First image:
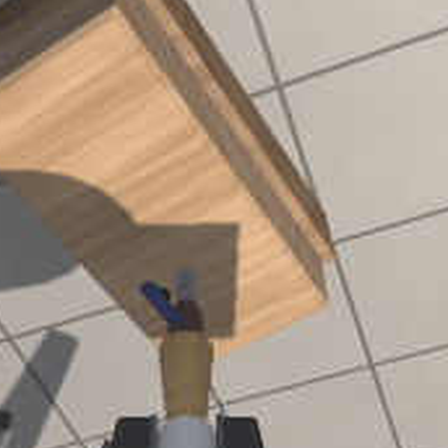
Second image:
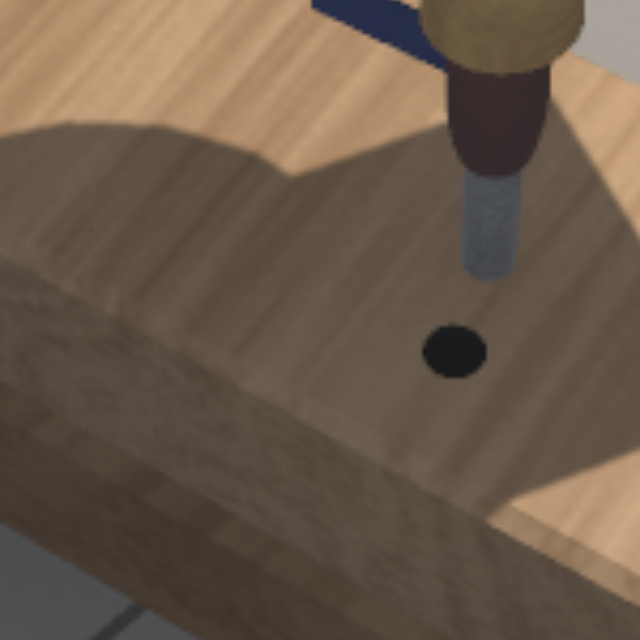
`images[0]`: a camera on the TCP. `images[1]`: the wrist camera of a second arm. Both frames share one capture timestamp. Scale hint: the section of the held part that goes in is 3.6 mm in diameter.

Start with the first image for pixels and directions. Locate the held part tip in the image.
x=185, y=274
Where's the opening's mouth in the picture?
x=160, y=295
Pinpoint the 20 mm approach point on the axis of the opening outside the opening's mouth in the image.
x=157, y=366
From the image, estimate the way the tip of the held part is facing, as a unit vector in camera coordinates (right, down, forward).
[-0.01, -0.63, 0.77]
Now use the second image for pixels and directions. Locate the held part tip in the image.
x=488, y=260
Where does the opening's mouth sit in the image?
x=454, y=351
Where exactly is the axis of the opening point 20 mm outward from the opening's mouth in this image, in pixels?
x=466, y=148
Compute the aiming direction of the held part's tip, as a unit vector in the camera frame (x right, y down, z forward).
[0.01, 0.52, 0.85]
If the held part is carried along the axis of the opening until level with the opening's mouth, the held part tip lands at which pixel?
x=488, y=261
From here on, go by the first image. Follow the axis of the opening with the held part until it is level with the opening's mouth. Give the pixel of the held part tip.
x=185, y=273
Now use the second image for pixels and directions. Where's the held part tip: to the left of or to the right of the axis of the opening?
Right
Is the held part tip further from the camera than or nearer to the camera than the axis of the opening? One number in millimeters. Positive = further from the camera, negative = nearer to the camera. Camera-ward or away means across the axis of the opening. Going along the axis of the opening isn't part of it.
7
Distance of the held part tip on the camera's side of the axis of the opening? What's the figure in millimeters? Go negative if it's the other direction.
-7
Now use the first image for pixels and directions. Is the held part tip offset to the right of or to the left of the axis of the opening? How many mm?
Right, 5 mm
